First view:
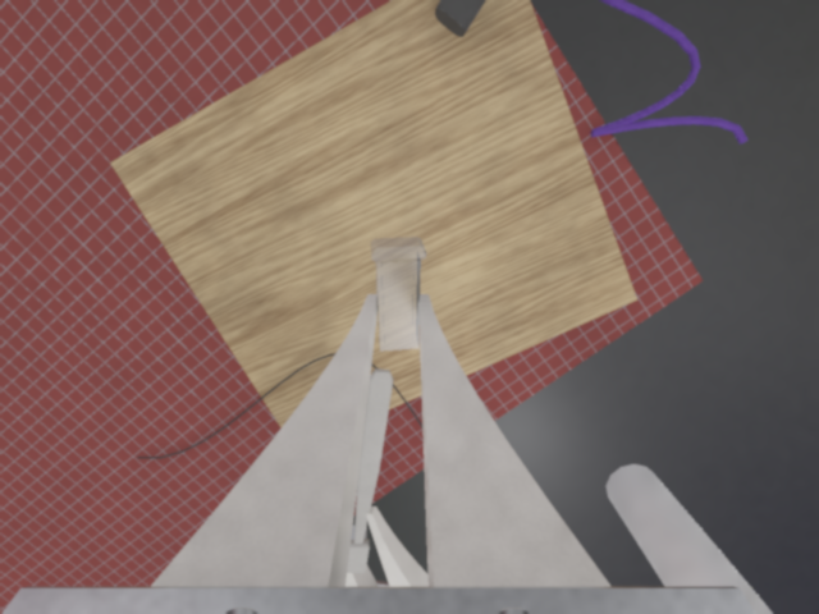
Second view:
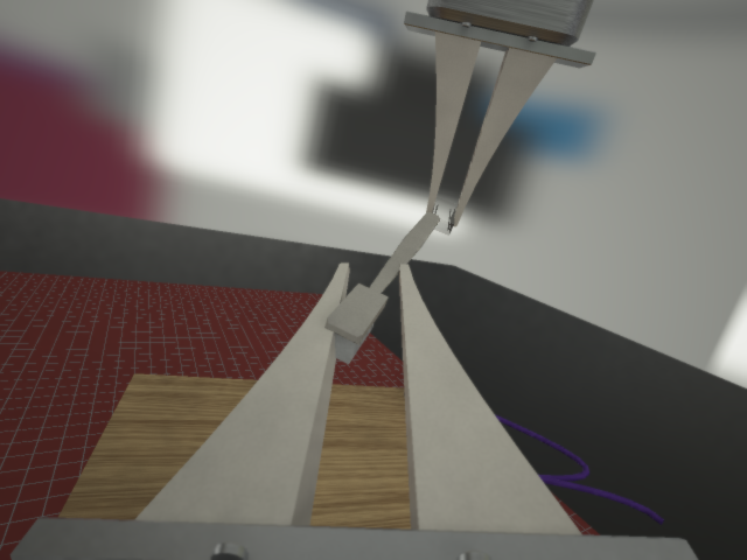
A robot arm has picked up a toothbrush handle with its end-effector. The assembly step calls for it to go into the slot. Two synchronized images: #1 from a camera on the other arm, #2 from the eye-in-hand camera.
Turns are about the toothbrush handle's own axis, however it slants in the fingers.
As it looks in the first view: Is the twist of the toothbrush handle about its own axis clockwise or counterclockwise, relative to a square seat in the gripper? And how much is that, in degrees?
Counterclockwise, 18 degrees
